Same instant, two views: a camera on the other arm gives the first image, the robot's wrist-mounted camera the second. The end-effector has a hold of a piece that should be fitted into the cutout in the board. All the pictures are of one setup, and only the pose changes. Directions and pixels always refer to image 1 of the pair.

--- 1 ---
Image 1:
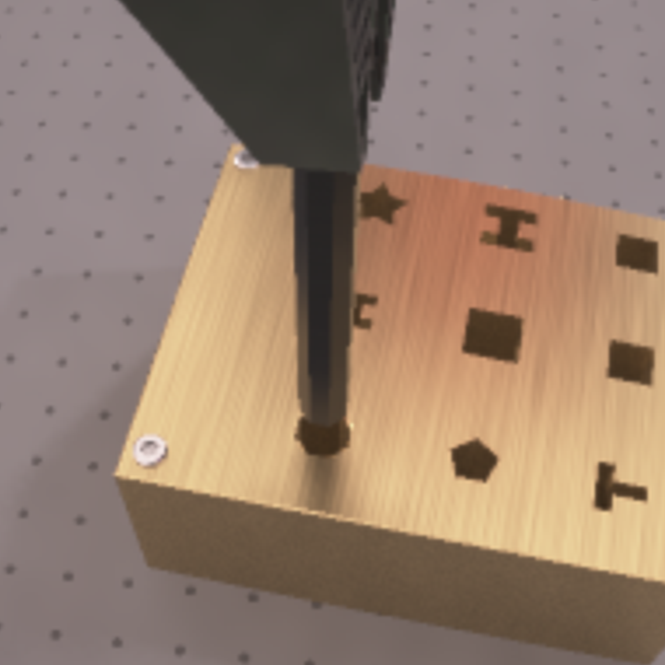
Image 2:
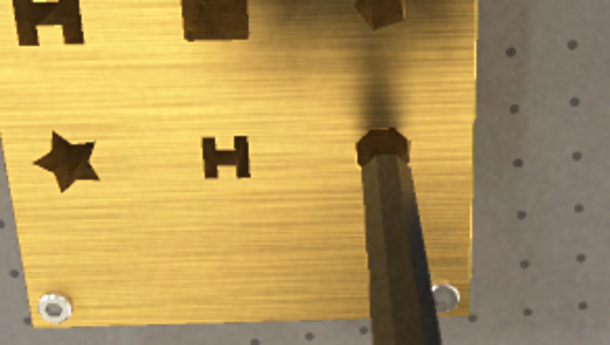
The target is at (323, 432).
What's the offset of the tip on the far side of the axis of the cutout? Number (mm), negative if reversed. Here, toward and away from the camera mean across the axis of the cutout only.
0
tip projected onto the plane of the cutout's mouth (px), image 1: (323, 432)
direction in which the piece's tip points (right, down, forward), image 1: [0.01, 0.44, 0.90]

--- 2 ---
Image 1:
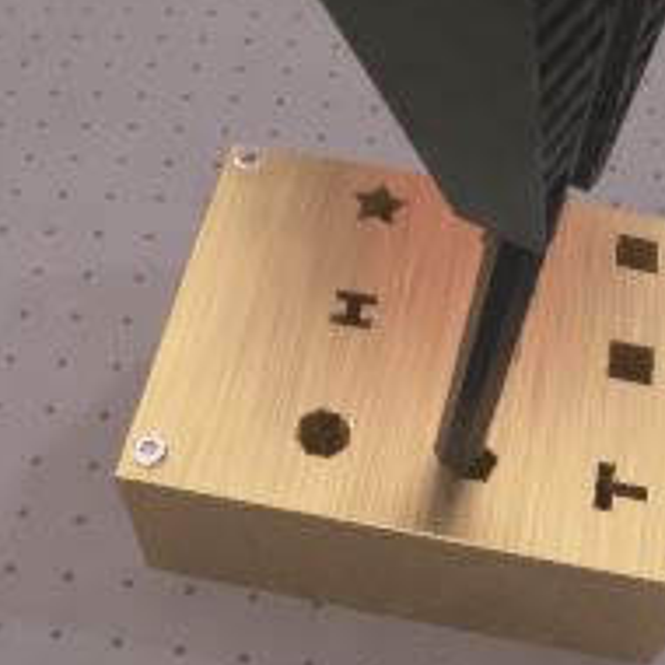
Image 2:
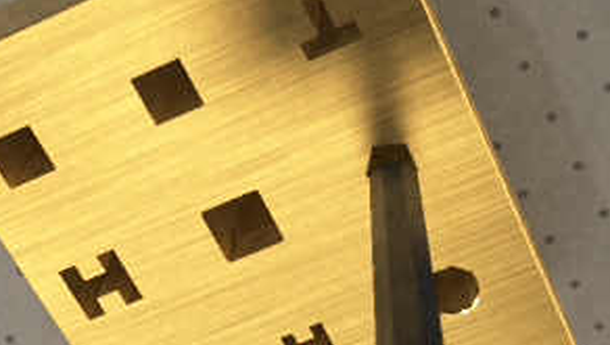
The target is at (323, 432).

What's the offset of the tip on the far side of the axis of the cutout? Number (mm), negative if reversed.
-1
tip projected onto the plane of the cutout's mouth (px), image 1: (457, 453)
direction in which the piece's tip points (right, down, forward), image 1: [-0.02, 0.44, 0.90]
